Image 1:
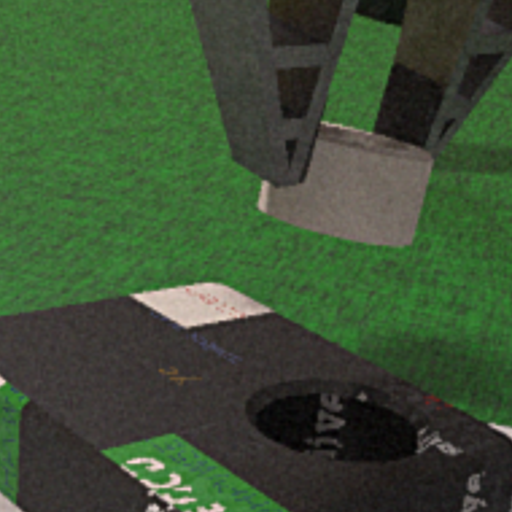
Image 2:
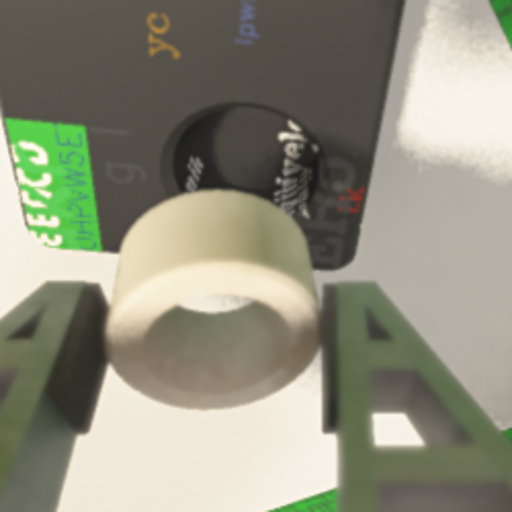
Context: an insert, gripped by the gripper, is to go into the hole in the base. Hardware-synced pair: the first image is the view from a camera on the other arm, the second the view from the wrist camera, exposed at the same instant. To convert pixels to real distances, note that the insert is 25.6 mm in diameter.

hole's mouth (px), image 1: [340, 418]
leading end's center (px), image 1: [334, 223]
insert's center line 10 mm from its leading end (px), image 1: [349, 162]
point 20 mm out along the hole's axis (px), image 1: [356, 306]
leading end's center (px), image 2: [216, 266]
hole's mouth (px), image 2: [245, 178]
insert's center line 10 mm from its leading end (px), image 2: [218, 321]
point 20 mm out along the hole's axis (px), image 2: [232, 247]
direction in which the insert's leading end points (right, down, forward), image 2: [-0.17, -0.57, 0.81]
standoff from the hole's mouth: 32 mm
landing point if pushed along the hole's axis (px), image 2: [242, 147]
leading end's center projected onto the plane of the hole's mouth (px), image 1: [310, 403]
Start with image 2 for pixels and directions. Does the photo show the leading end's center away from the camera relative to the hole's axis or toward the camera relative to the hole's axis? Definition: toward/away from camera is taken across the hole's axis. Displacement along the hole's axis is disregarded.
toward
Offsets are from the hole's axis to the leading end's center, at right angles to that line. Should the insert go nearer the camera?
No
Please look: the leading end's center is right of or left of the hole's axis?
left
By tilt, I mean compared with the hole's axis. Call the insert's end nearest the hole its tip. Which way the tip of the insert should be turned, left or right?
It should be turned to the right.
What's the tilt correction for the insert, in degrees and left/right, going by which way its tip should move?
9.0° right
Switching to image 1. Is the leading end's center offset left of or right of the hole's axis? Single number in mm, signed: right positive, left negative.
-5
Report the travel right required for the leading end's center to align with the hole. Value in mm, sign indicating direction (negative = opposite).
5
